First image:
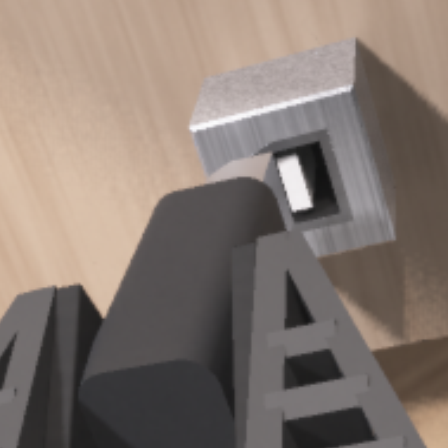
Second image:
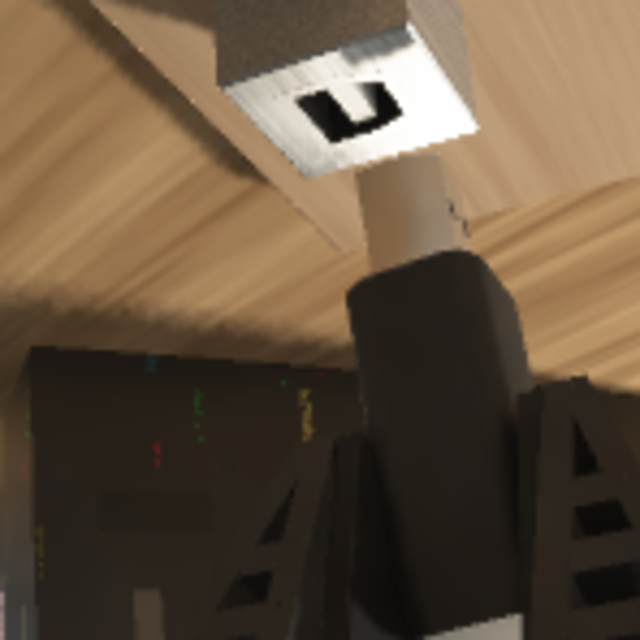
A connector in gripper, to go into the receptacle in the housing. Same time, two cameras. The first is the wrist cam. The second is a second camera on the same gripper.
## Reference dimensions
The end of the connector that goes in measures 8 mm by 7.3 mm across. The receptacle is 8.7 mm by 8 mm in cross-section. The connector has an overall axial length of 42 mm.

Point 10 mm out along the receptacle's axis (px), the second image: (362, 204)
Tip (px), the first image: (249, 193)
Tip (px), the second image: (409, 177)
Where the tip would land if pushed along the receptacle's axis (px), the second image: (401, 116)
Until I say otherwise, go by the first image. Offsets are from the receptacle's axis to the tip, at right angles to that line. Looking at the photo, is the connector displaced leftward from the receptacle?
Yes
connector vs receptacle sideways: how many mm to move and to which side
4 mm, right
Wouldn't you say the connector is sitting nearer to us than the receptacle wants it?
Yes
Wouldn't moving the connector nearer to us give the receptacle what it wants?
No
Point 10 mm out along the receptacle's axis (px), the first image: (288, 228)
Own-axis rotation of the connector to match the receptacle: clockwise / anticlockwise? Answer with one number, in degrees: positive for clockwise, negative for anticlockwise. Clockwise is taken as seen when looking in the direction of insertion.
0.0
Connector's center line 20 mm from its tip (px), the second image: (448, 380)
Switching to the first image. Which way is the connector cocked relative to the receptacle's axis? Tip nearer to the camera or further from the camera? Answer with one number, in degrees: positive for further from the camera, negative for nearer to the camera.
-1.6
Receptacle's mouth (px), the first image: (293, 186)
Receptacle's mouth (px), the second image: (353, 109)
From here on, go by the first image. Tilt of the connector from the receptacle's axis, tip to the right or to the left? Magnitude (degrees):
3.4° right
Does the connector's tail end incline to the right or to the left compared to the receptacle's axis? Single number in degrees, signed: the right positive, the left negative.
-3.4
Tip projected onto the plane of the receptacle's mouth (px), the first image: (254, 166)
